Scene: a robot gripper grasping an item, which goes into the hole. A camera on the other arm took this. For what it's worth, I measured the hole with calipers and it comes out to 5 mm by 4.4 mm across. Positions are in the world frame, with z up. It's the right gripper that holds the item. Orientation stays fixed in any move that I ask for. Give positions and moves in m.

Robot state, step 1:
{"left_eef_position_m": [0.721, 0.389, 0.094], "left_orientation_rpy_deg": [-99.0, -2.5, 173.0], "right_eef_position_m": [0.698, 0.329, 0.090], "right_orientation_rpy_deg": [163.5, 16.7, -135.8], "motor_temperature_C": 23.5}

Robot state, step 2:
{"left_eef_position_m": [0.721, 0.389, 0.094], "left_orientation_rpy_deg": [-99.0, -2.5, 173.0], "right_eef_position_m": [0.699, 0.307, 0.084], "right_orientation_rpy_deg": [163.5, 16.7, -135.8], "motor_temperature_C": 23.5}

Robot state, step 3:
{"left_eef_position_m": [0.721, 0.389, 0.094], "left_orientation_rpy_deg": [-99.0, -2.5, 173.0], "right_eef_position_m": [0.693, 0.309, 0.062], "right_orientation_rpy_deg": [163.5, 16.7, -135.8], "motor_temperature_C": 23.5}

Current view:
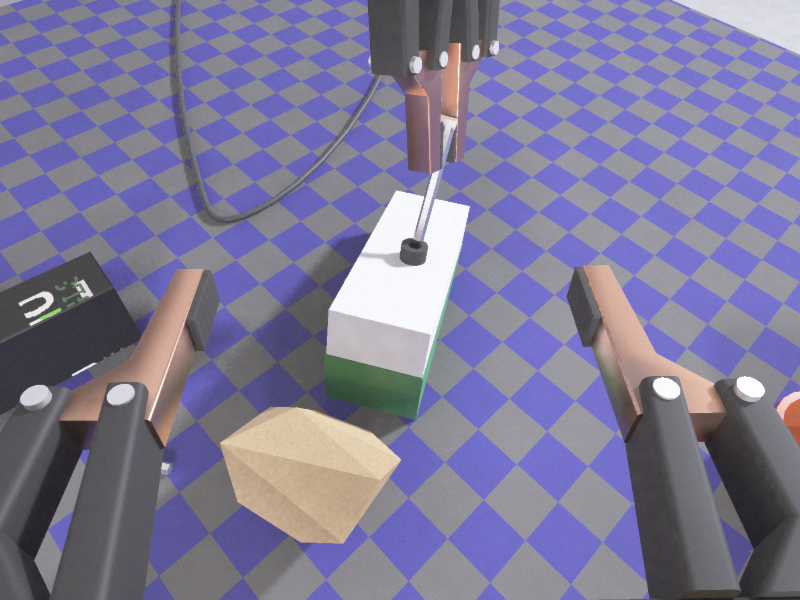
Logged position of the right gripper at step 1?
[0.698, 0.329, 0.090]

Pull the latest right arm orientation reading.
[163.5, 16.7, -135.8]

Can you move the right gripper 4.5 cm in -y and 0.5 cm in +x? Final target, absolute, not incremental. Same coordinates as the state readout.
[0.698, 0.264, 0.062]
